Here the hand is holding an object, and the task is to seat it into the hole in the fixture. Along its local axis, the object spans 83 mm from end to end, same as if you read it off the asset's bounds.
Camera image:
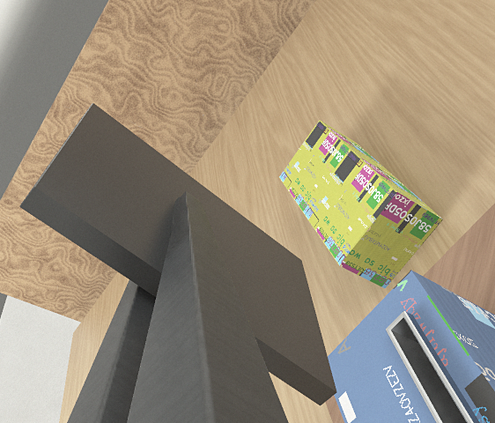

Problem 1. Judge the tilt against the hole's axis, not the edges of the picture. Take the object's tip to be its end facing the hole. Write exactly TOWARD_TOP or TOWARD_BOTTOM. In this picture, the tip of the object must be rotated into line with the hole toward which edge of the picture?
TOWARD_TOP
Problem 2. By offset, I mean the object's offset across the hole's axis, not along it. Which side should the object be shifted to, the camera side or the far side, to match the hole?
The camera side, 7 mm.
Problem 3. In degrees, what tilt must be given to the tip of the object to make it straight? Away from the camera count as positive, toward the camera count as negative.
+4°
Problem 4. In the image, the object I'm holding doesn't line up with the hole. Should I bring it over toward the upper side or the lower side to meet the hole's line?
lower
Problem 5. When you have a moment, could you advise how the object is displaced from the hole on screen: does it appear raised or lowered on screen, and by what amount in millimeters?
Raised, 4 mm
